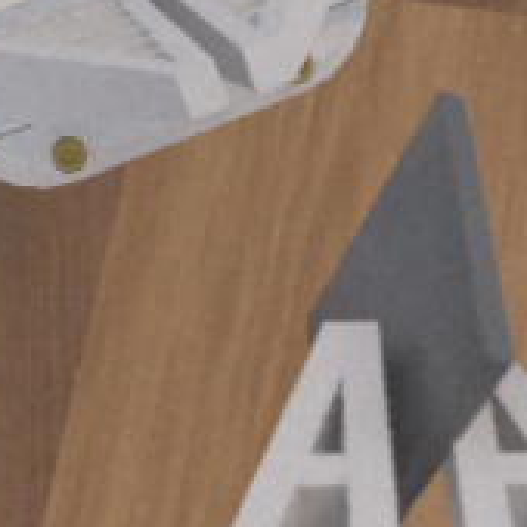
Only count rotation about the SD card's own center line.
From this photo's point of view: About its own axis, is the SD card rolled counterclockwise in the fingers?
no

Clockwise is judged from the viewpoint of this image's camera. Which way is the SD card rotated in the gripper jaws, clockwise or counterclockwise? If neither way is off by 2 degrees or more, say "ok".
clockwise

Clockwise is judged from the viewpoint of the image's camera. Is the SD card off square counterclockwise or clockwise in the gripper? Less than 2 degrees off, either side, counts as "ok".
clockwise
